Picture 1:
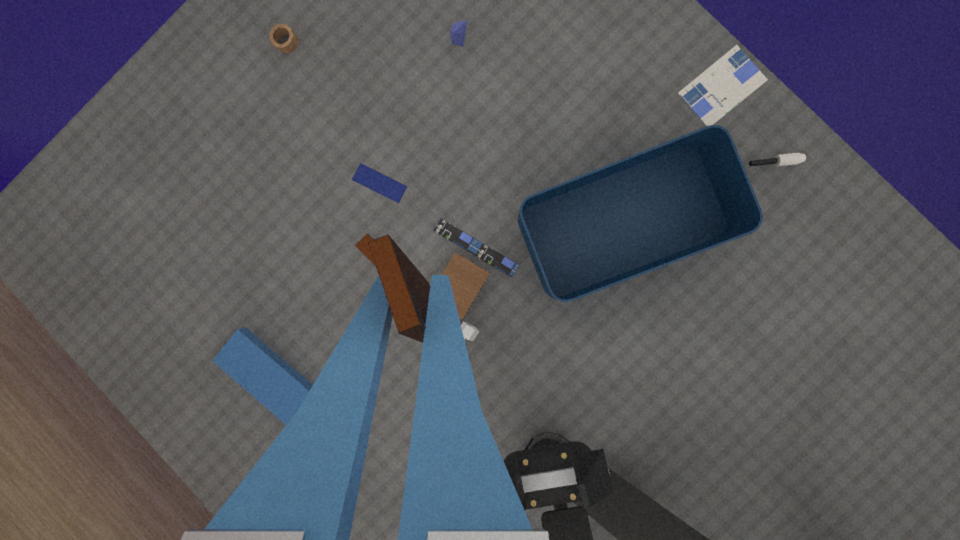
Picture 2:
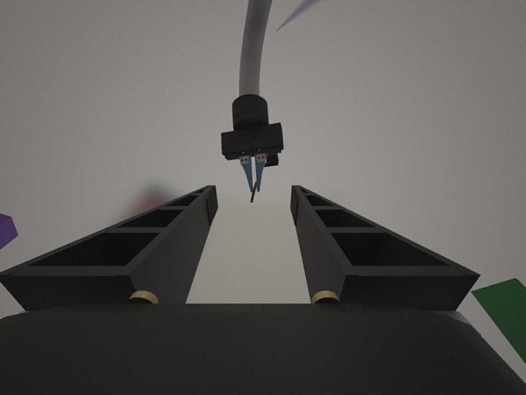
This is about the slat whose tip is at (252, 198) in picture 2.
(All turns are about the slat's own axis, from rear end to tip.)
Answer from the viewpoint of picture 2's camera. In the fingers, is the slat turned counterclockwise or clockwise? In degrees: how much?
21 degrees clockwise
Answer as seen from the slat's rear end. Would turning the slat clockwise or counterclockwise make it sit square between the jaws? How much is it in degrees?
21 degrees clockwise
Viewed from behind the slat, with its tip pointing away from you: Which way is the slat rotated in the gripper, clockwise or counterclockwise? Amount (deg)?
21 degrees counterclockwise
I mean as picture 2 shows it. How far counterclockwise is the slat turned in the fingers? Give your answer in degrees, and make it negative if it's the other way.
-21
